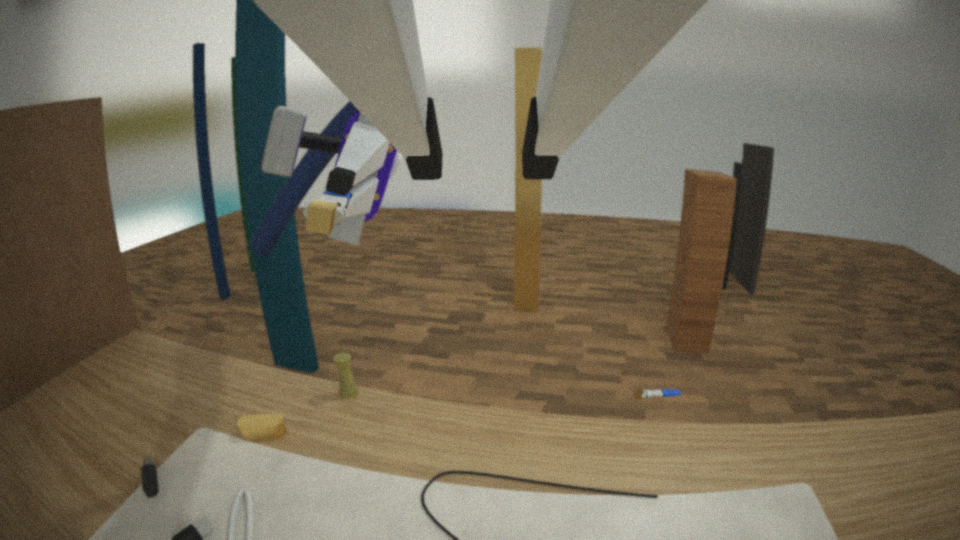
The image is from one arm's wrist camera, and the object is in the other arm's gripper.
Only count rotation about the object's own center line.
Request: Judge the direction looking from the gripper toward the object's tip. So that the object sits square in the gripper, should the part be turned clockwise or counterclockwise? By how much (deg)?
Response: 5° counterclockwise
